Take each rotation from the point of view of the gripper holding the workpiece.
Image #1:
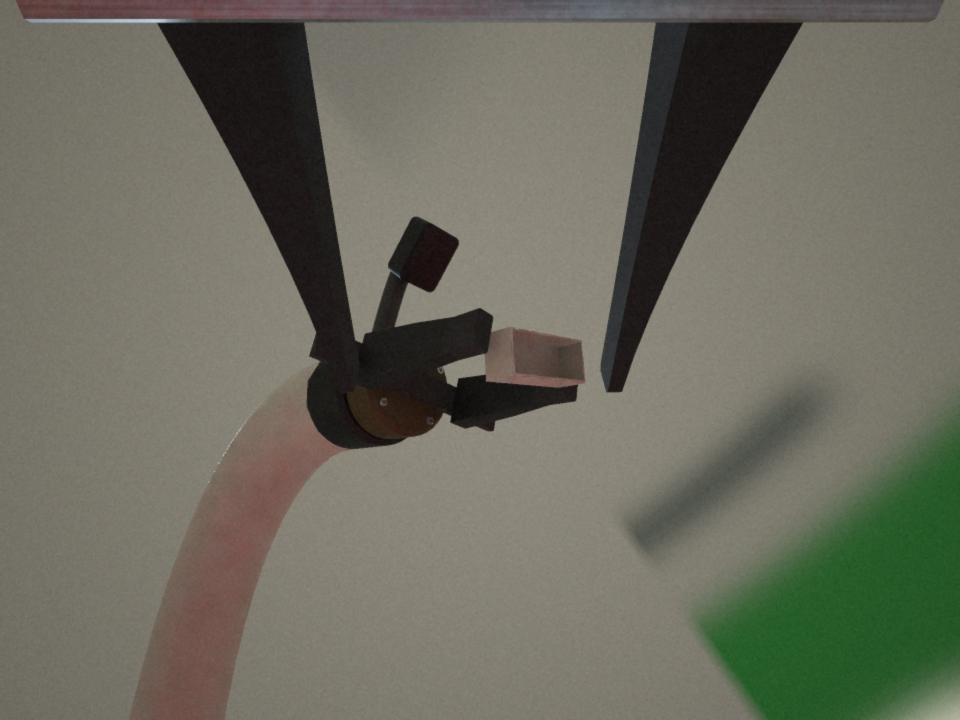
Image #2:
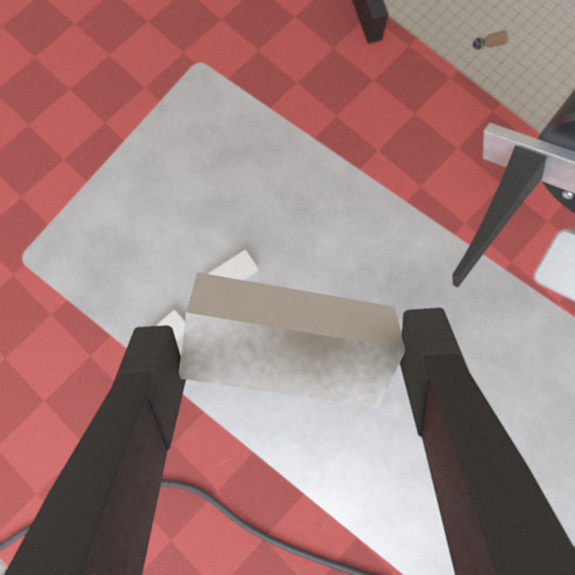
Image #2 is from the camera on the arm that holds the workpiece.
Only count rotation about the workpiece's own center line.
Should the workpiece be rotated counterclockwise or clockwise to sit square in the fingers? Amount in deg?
counterclockwise, 17 degrees

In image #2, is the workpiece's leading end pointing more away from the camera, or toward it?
away

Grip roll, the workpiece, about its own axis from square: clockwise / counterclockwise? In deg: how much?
clockwise, 17 degrees
